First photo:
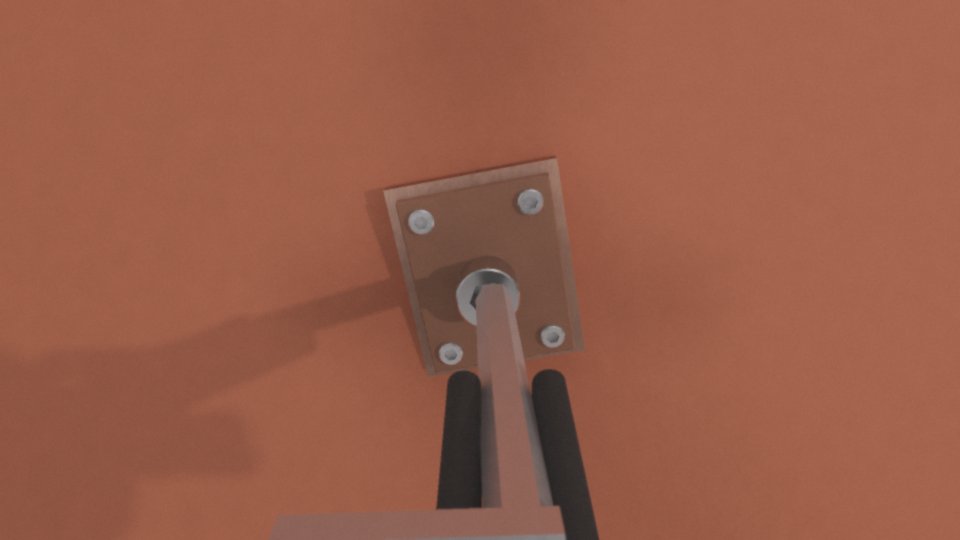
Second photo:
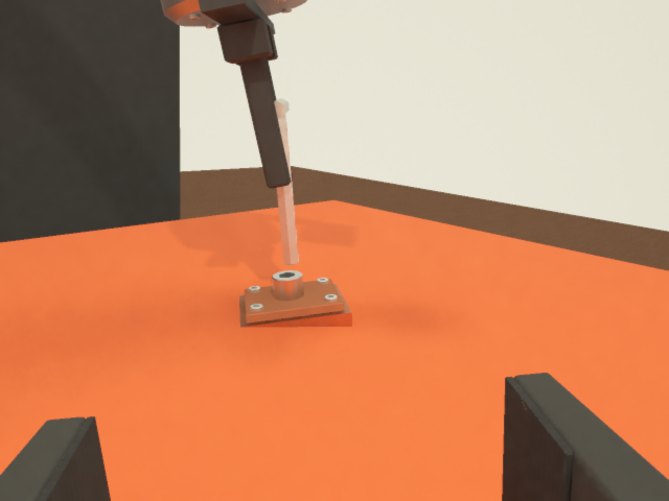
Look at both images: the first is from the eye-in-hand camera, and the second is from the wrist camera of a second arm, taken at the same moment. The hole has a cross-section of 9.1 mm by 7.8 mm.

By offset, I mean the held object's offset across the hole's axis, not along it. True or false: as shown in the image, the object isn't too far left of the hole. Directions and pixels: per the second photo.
True

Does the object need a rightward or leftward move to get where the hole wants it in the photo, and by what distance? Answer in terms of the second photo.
Leftward, 2.8 mm

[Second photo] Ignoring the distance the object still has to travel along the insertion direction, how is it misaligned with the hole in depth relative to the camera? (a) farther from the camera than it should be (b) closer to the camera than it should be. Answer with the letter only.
b

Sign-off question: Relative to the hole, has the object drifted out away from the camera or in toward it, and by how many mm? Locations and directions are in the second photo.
In toward the camera, 1.5 mm
